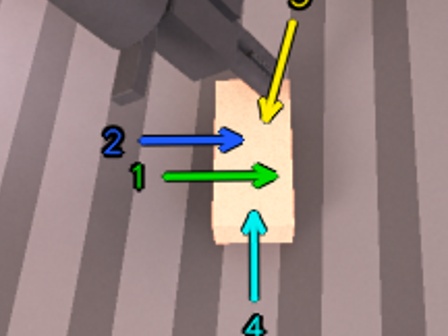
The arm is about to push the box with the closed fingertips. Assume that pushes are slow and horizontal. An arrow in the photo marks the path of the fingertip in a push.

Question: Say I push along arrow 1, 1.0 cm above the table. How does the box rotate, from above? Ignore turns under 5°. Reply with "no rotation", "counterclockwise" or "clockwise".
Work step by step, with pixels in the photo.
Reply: The push goes from (166, 176) to (273, 175).
In the photo, it goes mostly right.
The center of mass is at (253, 159).
The push's line passes below the center of mass.
Pushing right, below the center of mass, turns it counterclockwise.
Answer: counterclockwise
